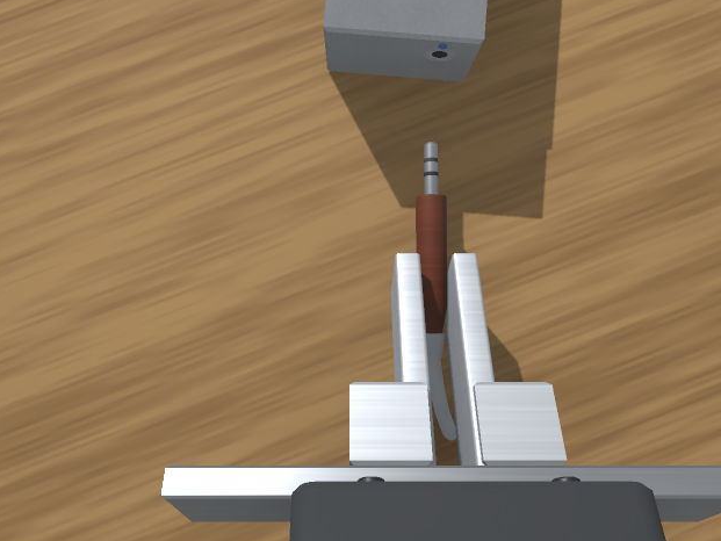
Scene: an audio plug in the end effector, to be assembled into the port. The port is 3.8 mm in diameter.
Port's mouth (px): [439, 54]
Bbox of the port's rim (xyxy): [431, 50, 447, 57]
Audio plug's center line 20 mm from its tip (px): [431, 220]
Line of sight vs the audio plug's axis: 73°
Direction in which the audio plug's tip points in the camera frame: [0.00, -1.00, 0.05]
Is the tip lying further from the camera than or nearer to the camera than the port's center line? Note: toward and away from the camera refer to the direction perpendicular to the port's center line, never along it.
Further
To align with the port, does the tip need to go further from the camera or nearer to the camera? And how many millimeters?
Nearer, 8 mm
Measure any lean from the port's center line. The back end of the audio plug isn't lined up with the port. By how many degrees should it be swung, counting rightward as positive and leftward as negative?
-5°
